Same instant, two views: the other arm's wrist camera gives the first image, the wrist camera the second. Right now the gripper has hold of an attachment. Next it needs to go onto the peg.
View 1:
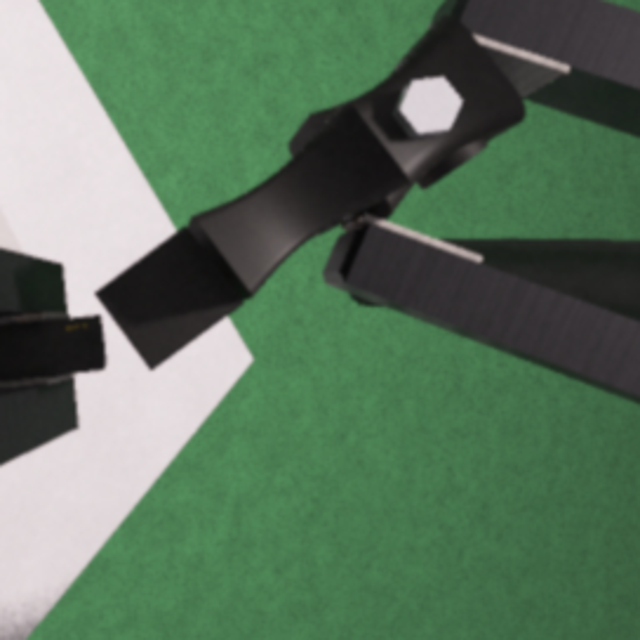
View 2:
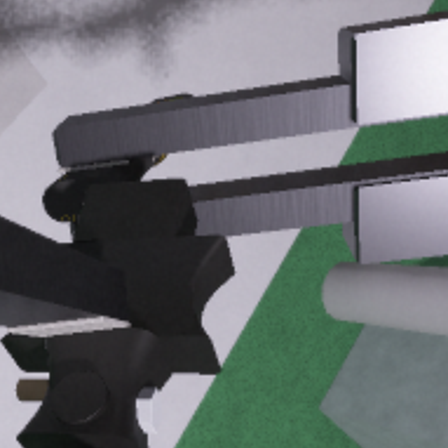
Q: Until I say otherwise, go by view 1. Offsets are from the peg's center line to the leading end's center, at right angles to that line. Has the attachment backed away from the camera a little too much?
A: No
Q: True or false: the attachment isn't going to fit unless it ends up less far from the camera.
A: False
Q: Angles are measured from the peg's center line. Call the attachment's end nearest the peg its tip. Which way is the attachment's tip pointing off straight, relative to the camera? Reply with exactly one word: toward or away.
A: toward
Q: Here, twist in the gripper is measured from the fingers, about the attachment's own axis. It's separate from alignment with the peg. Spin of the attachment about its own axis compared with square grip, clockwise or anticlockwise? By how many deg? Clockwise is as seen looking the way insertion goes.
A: 11° clockwise
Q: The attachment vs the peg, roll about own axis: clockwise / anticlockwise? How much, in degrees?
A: 4° clockwise
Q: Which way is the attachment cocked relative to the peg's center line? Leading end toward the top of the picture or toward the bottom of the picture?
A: down
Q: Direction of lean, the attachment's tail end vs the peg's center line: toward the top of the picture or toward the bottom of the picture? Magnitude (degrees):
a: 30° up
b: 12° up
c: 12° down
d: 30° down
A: a
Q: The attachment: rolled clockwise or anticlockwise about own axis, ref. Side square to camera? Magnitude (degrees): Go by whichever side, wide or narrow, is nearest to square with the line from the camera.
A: 1° clockwise
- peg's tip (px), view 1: (102, 341)
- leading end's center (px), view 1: (123, 333)
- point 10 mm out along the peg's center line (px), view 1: (153, 336)
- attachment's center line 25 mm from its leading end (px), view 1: (242, 245)
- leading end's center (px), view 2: (143, 203)
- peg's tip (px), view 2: (77, 199)
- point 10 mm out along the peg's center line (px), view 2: (64, 211)
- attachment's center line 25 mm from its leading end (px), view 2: (124, 285)
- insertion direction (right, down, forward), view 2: [0.27, -0.49, 0.83]
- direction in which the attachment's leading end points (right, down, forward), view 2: [0.18, -0.86, 0.48]
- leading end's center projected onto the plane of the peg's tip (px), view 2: (147, 197)
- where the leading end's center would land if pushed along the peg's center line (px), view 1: (94, 336)
